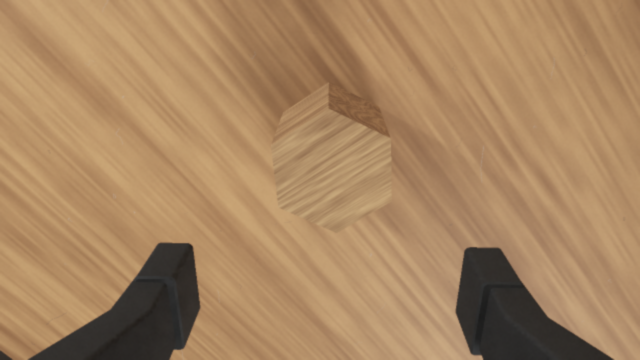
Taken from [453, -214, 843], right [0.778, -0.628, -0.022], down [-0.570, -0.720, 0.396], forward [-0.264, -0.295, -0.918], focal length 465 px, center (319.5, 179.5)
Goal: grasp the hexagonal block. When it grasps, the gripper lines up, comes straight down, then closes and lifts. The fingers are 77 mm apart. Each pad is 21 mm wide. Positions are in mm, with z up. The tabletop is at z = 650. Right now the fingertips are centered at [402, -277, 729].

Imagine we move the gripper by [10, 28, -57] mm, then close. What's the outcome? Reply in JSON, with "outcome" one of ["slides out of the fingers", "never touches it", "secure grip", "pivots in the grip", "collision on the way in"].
{"outcome": "secure grip"}
